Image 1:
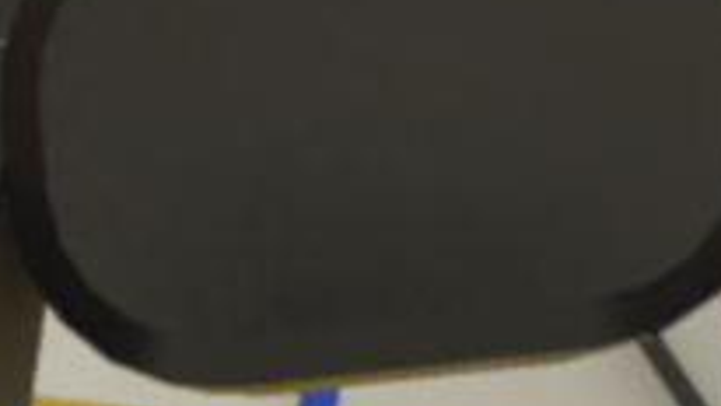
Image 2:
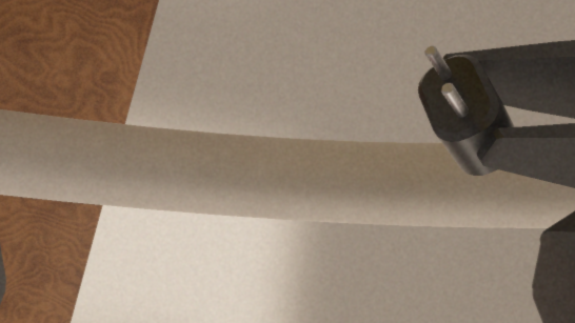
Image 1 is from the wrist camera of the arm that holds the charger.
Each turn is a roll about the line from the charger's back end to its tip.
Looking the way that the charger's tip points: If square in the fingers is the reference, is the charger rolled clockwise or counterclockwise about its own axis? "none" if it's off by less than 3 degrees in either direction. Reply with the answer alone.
counterclockwise

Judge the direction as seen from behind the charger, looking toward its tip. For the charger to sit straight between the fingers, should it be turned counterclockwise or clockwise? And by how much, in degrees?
7 degrees clockwise

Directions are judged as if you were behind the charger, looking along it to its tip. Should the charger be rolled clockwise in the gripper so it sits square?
yes
